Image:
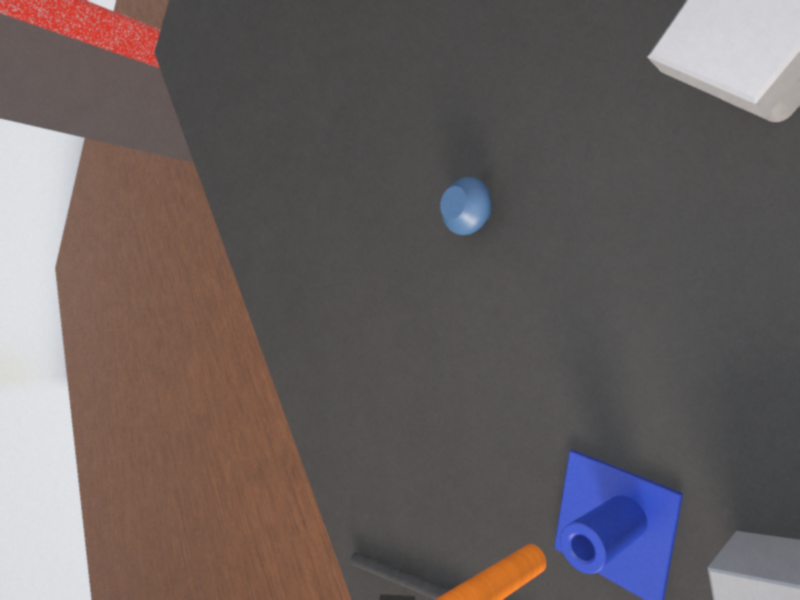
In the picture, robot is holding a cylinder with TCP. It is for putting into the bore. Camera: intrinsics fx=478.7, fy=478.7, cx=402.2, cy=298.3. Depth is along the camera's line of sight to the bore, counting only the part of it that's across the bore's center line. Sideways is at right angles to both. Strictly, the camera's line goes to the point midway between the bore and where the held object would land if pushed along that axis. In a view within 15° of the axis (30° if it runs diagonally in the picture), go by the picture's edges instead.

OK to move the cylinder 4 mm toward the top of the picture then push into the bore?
No. That move goes the wrong way. Move the cylinder 4 mm toward the bottom of the picture. Then slide it straight in.
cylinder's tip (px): (534,558)
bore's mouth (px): (581,548)
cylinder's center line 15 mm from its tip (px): (502,578)
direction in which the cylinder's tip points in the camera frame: [0.72, 0.04, 0.69]
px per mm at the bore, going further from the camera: 2.7
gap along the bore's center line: 22 mm
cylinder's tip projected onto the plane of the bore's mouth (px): (571,534)
